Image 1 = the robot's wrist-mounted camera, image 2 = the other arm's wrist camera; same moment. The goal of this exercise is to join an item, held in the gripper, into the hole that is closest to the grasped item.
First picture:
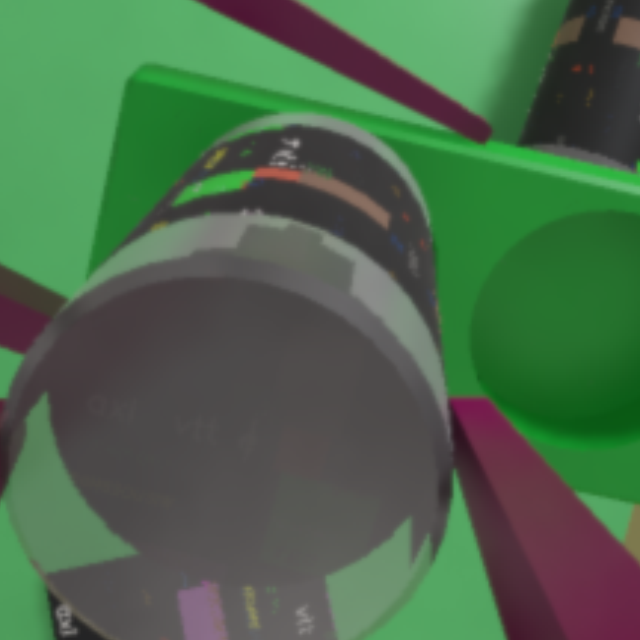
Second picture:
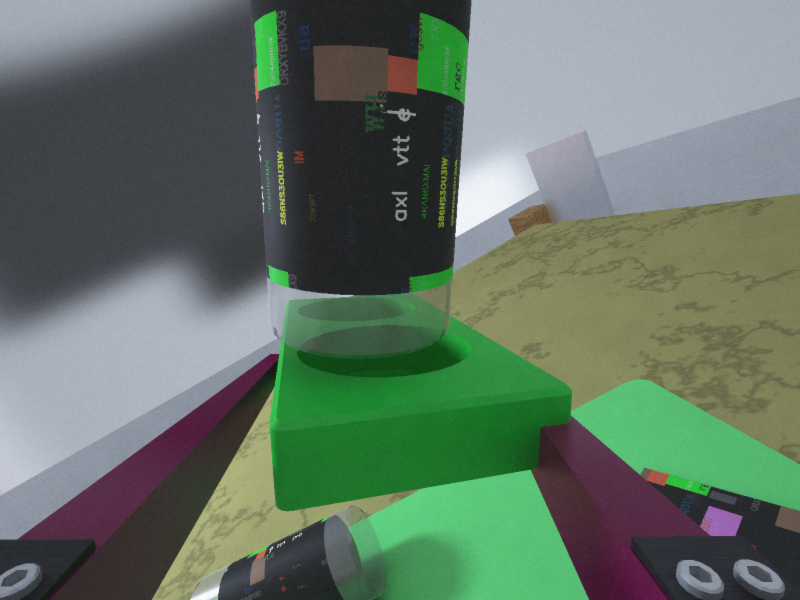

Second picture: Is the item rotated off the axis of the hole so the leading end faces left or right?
Left
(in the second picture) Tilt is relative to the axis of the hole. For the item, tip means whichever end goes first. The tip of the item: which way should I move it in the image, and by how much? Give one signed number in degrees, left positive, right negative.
-2°
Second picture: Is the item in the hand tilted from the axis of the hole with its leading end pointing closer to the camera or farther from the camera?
Farther
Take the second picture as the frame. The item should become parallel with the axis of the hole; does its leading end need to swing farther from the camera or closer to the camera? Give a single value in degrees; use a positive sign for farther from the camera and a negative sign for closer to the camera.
-6
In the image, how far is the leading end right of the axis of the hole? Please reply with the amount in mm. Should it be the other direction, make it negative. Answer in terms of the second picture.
-7.5
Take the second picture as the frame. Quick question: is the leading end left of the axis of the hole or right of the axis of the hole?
Left
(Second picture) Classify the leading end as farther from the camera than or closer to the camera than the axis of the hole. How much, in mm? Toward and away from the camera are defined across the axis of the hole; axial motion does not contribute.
Closer, 5.6 mm
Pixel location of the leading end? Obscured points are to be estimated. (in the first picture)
(299, 240)
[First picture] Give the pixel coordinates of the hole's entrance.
(308, 269)
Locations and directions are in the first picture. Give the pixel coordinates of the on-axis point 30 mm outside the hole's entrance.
(312, 310)
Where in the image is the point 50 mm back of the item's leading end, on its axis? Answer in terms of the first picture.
(276, 310)
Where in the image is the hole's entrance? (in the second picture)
(384, 345)
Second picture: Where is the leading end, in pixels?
(361, 325)
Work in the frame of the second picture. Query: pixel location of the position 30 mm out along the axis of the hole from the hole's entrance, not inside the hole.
(382, 258)
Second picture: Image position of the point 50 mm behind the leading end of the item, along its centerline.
(362, 163)
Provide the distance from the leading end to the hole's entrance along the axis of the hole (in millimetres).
8.9 mm
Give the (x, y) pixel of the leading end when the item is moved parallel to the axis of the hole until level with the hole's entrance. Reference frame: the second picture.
(362, 351)
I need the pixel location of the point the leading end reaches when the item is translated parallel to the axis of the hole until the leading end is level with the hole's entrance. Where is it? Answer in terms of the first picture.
(299, 230)
